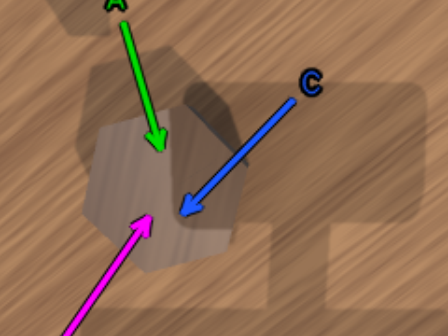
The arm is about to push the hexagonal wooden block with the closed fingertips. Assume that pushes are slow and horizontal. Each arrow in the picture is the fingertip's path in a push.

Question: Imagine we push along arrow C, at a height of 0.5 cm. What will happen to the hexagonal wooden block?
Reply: It slides, and turns clockwise by about 45° (seen from above).
